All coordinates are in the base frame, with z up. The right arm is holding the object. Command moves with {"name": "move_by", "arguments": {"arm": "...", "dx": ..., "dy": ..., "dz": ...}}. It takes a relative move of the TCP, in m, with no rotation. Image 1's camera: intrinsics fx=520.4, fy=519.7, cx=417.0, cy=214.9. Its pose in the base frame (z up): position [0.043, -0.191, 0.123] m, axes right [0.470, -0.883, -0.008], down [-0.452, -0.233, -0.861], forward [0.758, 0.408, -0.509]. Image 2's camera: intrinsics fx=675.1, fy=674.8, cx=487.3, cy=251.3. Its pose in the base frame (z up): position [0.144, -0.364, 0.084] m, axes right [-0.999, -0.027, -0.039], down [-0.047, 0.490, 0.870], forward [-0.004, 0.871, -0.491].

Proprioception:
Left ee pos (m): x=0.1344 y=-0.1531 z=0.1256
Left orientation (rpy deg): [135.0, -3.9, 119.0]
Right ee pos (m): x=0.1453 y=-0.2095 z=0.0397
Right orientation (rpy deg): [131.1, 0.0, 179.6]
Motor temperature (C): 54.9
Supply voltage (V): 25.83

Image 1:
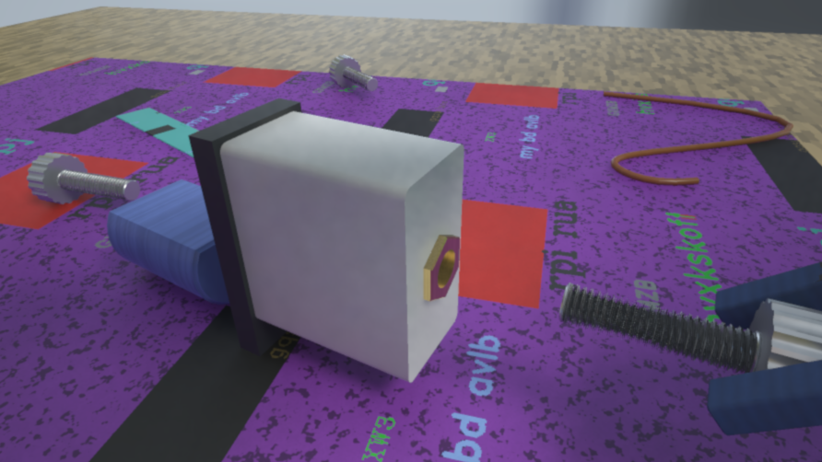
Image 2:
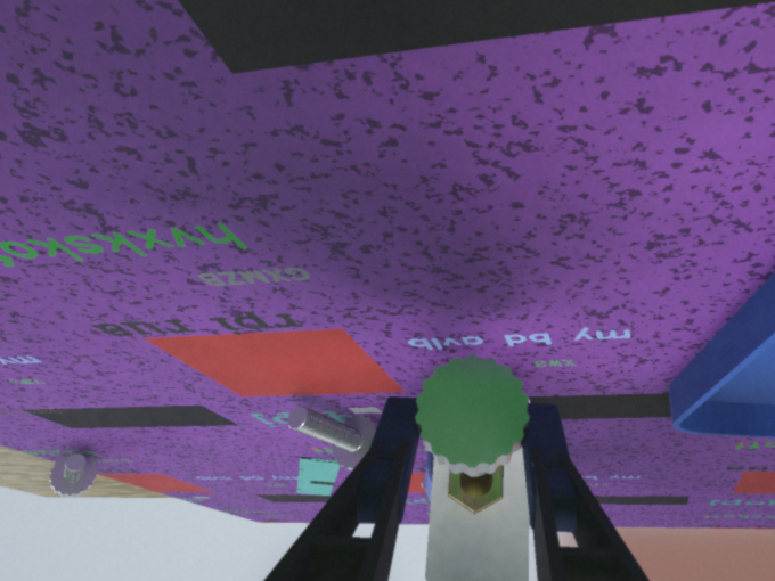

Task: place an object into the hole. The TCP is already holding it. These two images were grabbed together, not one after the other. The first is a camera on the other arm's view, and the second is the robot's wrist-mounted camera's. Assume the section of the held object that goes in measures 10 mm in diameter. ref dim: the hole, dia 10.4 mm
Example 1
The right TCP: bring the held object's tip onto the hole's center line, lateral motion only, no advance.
{"name": "move_by", "arguments": {"arm": "right", "dx": -0.0008, "dy": 0.0000, "dz": -0.0002}}
